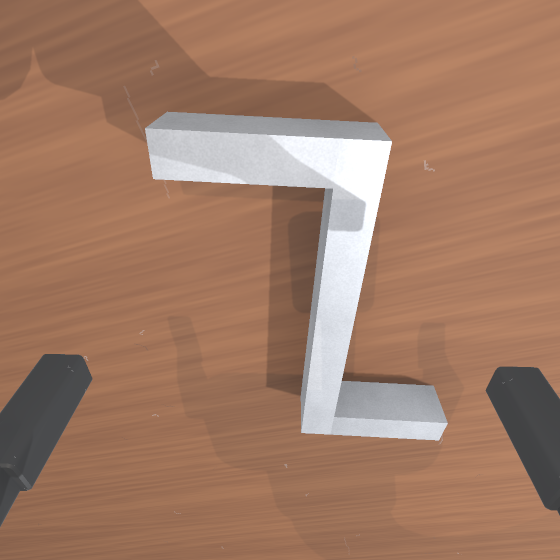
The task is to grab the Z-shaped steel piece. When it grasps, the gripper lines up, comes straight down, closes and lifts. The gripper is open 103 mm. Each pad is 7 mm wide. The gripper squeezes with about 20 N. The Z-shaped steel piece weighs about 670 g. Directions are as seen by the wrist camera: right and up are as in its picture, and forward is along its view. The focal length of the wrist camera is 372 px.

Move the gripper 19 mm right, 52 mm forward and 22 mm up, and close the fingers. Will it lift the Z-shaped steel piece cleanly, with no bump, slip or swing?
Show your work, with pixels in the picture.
Open fingertips: (204, 282) and (464, 288)
Their height above the table: 13 mm
Way in: clear.
The fingers overlap it by 10 mm from their tips.
Width at the pads: 14 mm
Once gripped, the pads press on it head-on.
Weight: about 670 g
Center of mass: (331, 310), 14 mm horizontally from the middle of where it's gripped
The pads can hold that.
Answer: Yes.
